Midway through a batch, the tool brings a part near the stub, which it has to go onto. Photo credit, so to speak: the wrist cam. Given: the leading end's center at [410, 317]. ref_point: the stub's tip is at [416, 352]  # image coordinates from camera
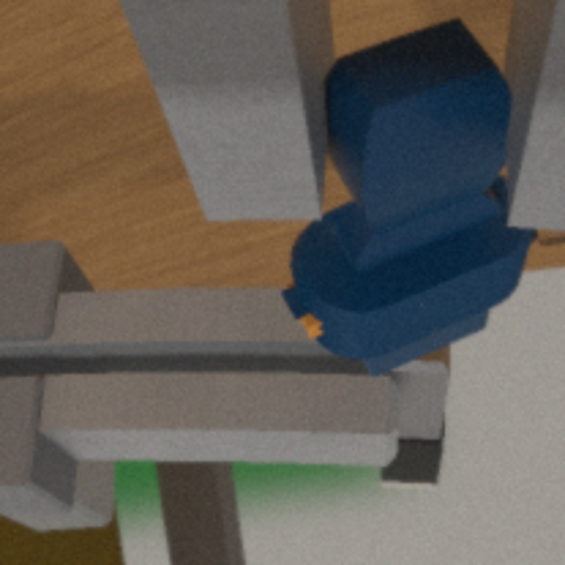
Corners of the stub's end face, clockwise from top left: [390, 343], [442, 345], [442, 361], [389, 359]
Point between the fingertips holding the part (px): [416, 145]
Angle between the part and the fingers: 0 degrees
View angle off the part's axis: 25 degrees
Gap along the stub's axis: 23.7 mm
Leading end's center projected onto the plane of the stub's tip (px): [408, 374]
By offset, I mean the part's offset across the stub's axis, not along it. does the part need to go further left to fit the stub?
no
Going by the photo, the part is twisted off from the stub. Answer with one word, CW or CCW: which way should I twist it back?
CW
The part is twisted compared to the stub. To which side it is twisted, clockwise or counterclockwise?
Counterclockwise
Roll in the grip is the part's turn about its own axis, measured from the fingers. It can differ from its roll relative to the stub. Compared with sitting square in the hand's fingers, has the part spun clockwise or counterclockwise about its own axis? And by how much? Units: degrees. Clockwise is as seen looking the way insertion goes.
29 degrees counterclockwise
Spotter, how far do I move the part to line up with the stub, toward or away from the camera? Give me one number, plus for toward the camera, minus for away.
-4.2 mm
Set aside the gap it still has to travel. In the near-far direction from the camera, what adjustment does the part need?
Move it farther from the camera.
